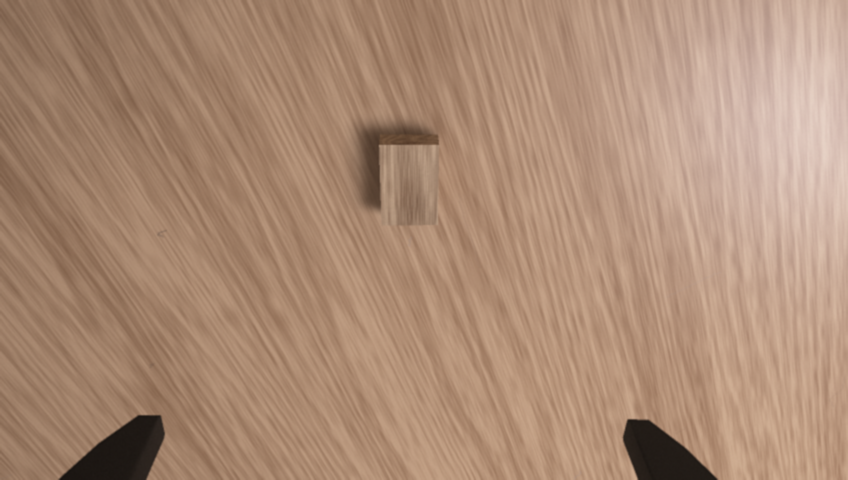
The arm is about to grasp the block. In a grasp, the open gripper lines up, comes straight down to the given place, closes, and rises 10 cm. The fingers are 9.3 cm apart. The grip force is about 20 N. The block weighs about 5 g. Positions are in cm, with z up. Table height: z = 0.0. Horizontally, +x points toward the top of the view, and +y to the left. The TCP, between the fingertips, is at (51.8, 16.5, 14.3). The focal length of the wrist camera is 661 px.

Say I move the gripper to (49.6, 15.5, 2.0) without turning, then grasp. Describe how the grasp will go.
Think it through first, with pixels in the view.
Open fingertips: (307, 229) and (551, 233)
Their height above the table: 2.0 cm
Way in: clear.
Between the pads: nothing. They close 0.9 cm short of it.
Answer: The fingers miss it, and close on air.

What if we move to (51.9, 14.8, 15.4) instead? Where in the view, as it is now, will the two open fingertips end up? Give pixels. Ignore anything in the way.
(236, 461) and (730, 464)
